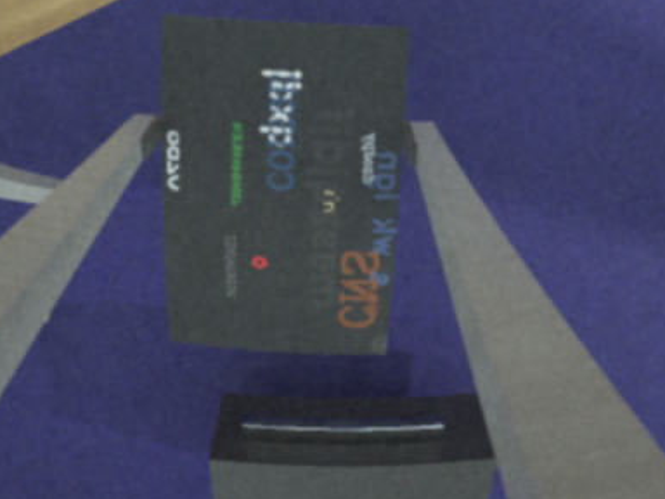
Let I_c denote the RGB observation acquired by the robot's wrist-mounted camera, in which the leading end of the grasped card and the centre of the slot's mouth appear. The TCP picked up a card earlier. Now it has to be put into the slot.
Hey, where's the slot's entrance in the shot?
(343, 424)
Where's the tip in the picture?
(277, 351)
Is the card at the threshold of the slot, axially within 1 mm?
no
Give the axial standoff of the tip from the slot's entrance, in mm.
38.5 mm
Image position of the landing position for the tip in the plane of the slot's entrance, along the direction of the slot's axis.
(279, 447)
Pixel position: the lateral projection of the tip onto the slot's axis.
(347, 328)
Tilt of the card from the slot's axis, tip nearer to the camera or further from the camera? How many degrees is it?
nearer, 2°
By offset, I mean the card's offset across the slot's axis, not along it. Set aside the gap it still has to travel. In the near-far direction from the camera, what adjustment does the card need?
Move it farther from the camera.
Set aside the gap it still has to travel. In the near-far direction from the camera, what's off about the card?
It's too near the camera.
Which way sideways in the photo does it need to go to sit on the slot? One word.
right
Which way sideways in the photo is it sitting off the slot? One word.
left
